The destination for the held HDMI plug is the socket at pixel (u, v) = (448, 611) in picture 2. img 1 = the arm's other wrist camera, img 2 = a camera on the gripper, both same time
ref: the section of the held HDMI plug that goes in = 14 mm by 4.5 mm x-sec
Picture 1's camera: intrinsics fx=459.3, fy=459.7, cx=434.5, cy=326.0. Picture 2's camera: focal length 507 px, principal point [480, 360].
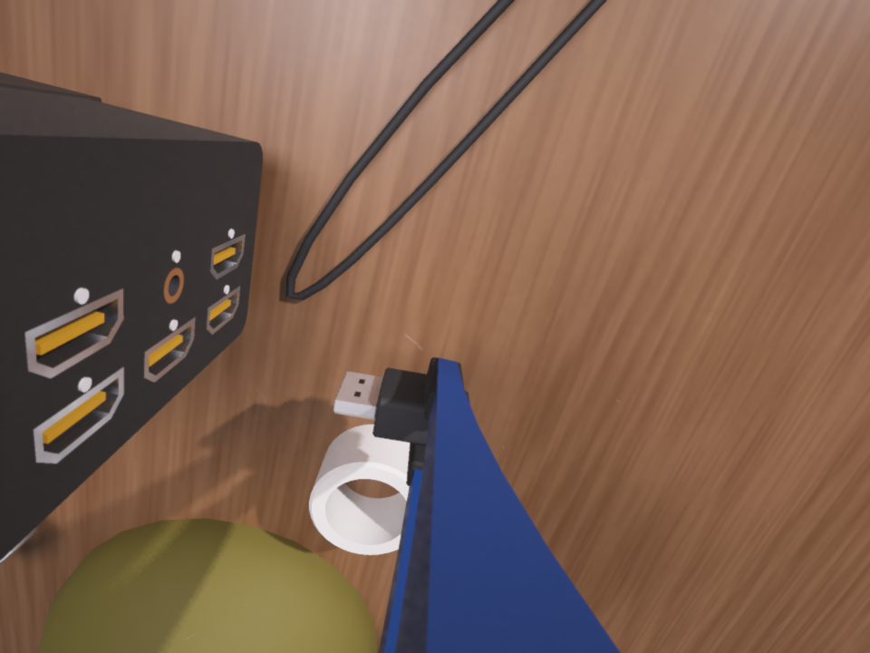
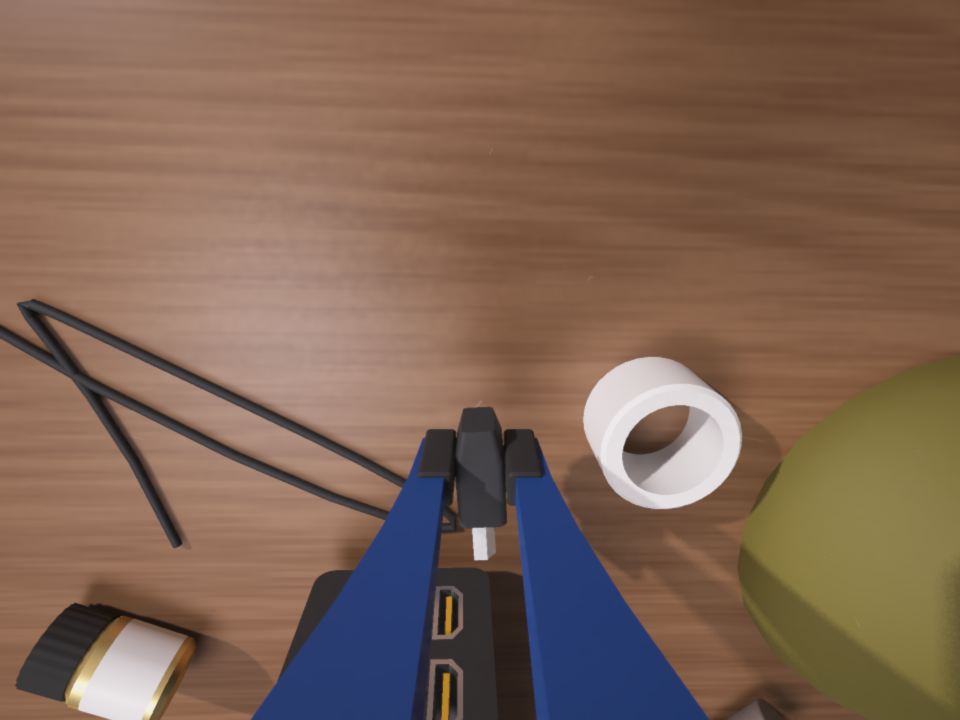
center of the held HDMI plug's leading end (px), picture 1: [339, 393]
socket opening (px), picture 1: [224, 311]
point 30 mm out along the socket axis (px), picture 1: [350, 339]
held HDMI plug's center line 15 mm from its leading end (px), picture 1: [405, 404]
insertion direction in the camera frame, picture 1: [-0.97, -0.22, -0.08]
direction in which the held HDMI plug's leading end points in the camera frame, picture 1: [-0.98, -0.18, -0.06]
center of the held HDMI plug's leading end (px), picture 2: [485, 538]
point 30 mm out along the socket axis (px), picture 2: [445, 514]
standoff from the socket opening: 31 mm
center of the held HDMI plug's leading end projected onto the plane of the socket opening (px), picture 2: [484, 643]
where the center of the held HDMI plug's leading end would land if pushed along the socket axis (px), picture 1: [201, 363]
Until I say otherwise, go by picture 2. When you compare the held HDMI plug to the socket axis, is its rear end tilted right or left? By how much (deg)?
left, 3.0°
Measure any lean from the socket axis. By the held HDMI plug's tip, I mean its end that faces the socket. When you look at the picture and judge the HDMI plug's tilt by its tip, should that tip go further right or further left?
The tip should go further left.
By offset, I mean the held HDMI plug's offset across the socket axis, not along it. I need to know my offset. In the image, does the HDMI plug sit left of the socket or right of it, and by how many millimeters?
Right of it, 9 mm
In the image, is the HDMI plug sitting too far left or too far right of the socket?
Right
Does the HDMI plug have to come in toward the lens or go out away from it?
out
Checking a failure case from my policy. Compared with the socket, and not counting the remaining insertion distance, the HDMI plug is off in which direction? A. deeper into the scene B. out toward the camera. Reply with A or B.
B
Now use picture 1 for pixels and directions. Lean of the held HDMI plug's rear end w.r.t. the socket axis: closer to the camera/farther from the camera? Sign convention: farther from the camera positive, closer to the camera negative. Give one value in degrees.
-1.3
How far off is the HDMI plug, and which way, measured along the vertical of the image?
13 mm toward the bottom
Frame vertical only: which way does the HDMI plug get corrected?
Toward the top
